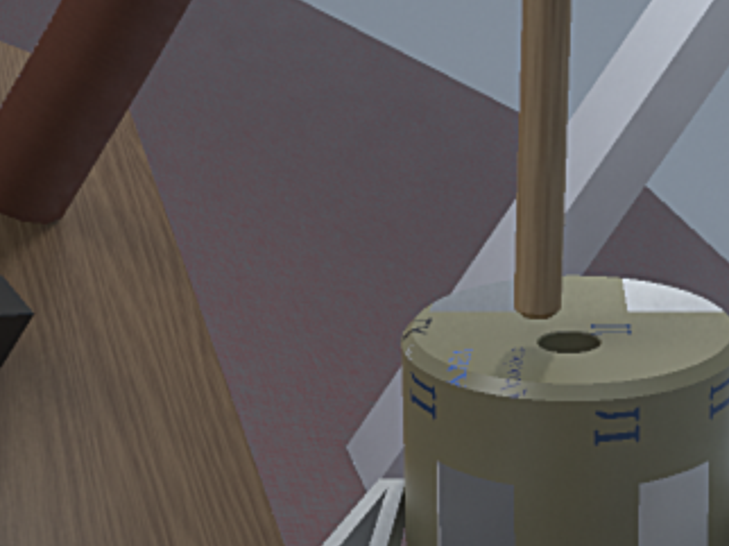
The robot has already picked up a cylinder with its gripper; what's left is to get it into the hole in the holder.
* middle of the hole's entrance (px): [569, 341]
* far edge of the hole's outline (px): [568, 330]
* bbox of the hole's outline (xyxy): [538, 331, 600, 352]
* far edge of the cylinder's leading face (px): [537, 310]
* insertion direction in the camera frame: [0.00, 0.99, 0.13]
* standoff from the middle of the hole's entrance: 3 mm
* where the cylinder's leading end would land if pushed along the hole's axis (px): [537, 340]

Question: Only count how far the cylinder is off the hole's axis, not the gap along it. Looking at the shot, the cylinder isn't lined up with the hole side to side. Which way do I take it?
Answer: Right

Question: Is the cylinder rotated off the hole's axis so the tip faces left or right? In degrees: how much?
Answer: left, 2 degrees

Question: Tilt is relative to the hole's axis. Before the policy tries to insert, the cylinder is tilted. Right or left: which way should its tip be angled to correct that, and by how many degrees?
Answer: Right, 2 degrees

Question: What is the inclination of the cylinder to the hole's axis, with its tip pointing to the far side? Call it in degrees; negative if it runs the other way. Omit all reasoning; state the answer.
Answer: -1
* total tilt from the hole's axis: 2 degrees
